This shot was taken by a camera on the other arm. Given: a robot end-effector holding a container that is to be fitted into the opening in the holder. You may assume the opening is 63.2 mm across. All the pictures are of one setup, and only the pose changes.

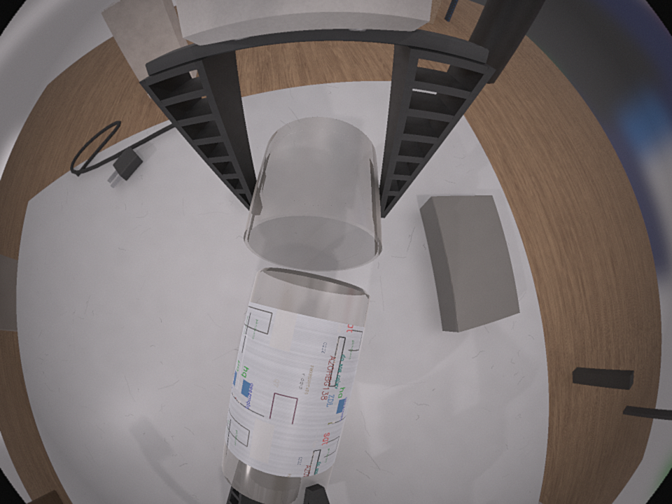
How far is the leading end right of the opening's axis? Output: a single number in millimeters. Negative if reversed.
+2.1
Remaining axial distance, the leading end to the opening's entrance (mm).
15.3 mm

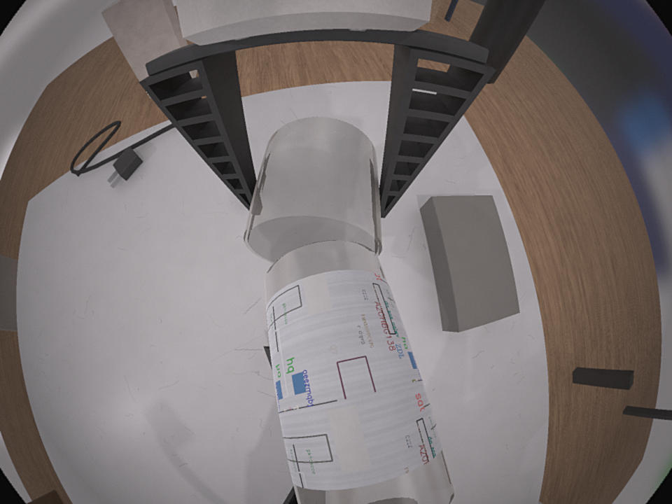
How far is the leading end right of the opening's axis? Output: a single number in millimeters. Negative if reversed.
+5.9
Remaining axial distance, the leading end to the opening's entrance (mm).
12.2 mm

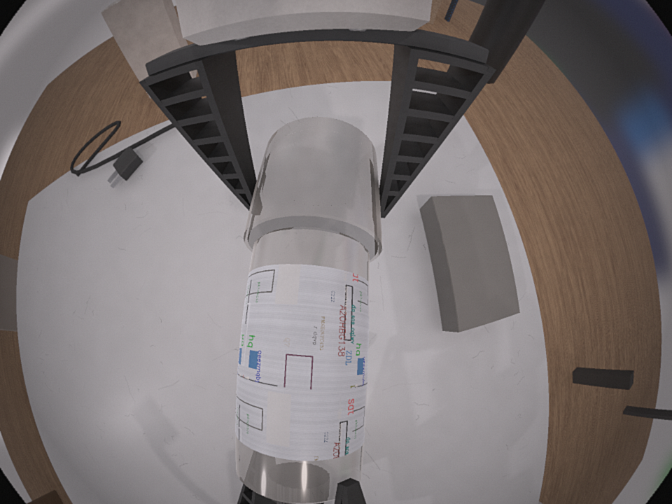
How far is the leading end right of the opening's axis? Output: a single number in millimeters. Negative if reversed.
-0.3
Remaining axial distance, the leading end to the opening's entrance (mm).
1.2 mm

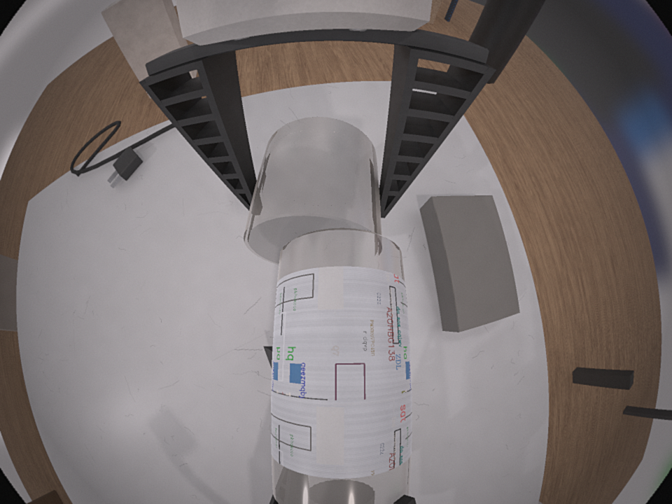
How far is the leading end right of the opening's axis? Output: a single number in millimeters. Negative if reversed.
+13.7
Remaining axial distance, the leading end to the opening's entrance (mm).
4.6 mm

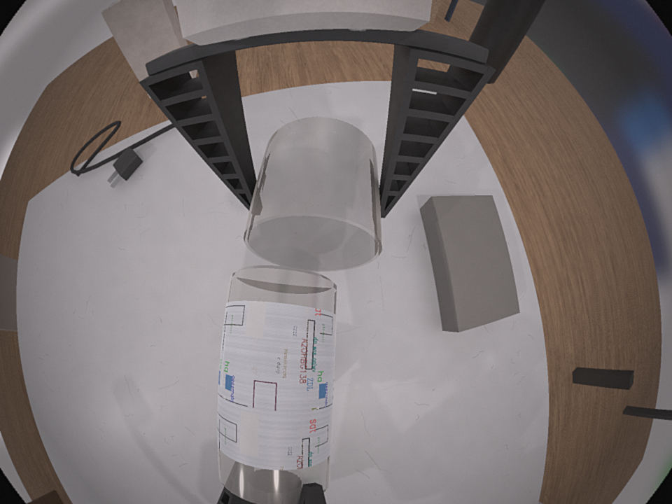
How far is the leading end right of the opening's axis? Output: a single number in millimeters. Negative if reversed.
-12.5
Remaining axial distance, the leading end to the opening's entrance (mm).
13.5 mm

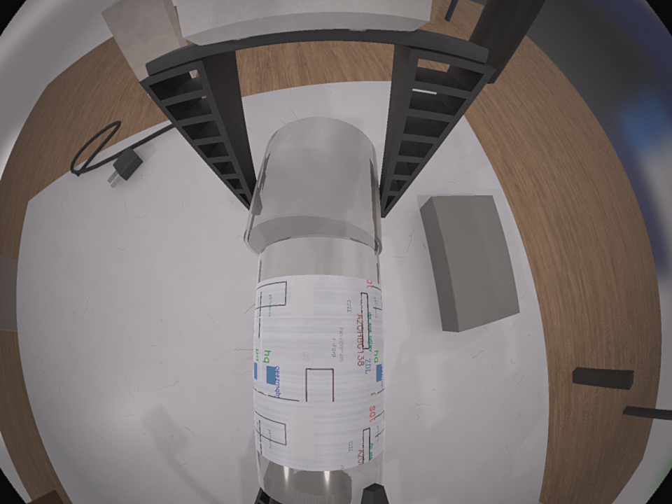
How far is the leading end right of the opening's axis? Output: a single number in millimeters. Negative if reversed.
+3.7
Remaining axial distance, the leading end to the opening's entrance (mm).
4.5 mm
